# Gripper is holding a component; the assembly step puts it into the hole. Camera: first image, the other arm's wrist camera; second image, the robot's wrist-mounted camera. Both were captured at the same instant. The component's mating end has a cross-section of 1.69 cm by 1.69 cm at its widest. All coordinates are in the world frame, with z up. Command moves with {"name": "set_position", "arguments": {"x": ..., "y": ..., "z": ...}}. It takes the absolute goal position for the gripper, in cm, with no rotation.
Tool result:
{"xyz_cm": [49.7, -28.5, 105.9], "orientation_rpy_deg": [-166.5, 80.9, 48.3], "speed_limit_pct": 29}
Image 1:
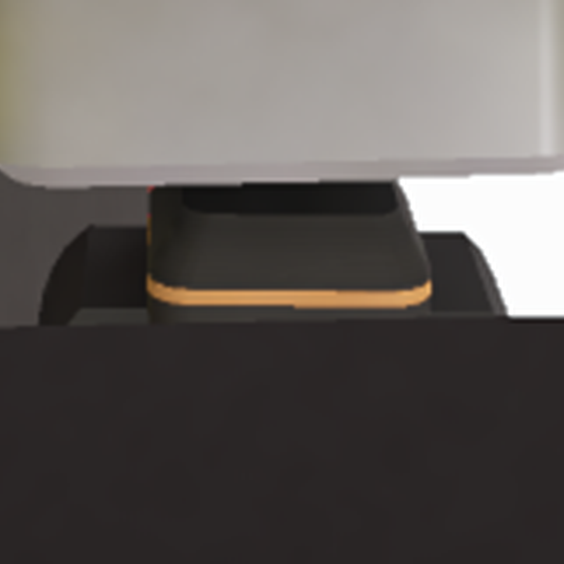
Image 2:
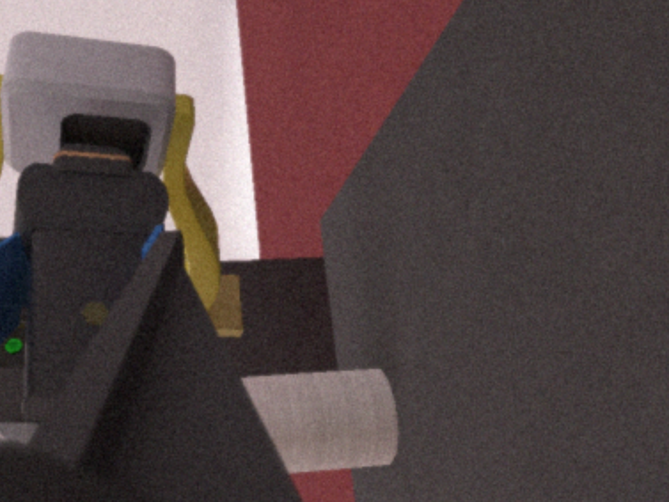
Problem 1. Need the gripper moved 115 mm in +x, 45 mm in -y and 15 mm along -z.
{"name": "set_position", "arguments": {"x": 61.2, "y": -33.0, "z": 104.4}}
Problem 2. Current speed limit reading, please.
29%
